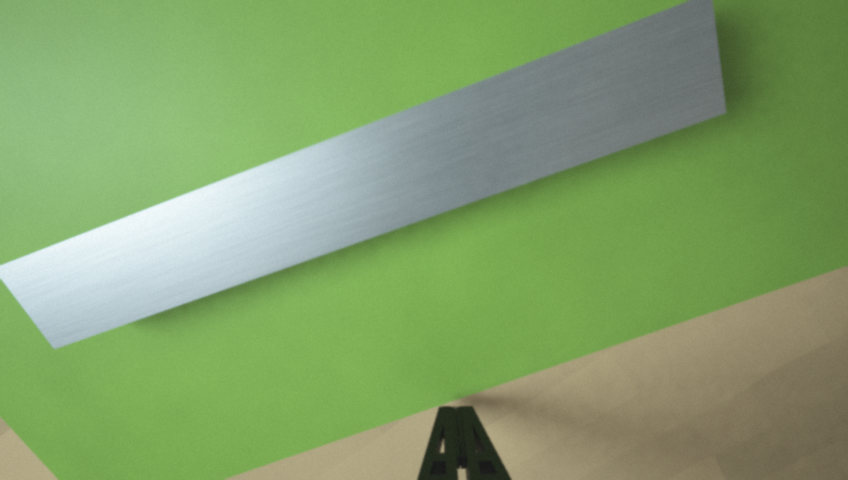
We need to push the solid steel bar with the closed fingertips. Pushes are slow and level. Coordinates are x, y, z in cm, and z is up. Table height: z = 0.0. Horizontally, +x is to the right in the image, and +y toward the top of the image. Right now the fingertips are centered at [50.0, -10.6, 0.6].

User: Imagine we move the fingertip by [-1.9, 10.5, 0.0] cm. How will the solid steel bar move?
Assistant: It slides, and turns counterclockwise by about 20° (seen from above).
